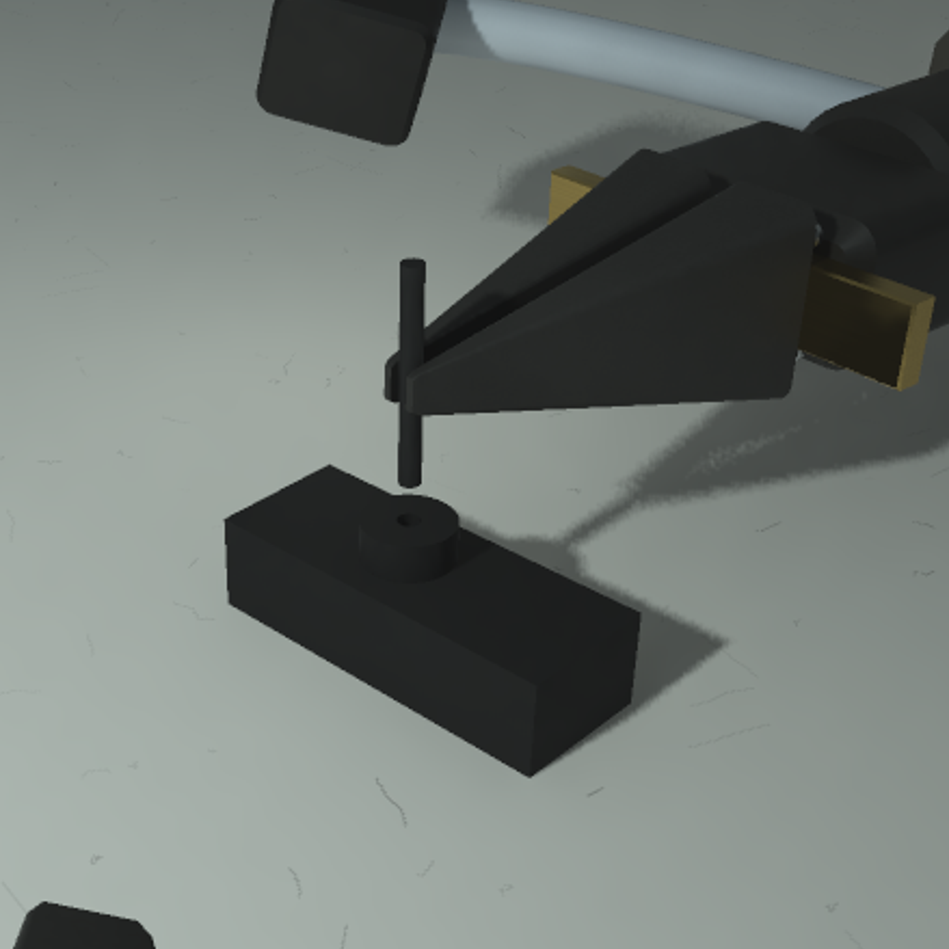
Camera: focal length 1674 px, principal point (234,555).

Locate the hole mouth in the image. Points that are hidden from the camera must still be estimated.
(408,520)
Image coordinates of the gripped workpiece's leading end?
(409,482)
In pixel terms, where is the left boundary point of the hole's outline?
(396,519)
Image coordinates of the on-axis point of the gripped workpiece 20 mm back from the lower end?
(411,381)
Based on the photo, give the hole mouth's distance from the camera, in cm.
30.1 cm
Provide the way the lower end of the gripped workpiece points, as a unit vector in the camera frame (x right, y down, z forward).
[0.05, 0.84, 0.55]
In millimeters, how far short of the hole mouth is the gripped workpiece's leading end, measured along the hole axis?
7.9 mm
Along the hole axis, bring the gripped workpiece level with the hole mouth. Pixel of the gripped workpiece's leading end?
(408,520)
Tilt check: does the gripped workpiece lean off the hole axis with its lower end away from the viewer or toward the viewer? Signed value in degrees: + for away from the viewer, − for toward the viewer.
0
